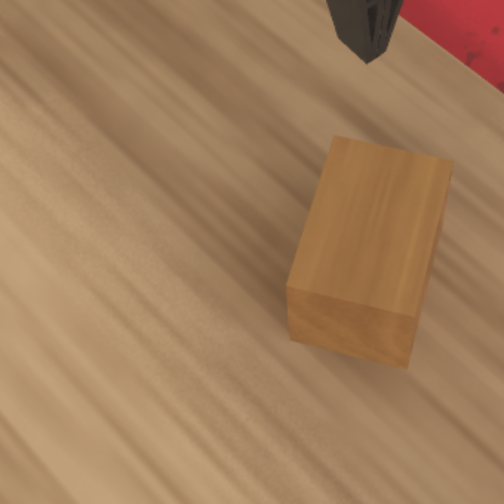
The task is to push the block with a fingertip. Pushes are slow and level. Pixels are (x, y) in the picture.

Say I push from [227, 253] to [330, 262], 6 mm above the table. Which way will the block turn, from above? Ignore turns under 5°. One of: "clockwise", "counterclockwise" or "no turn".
no turn
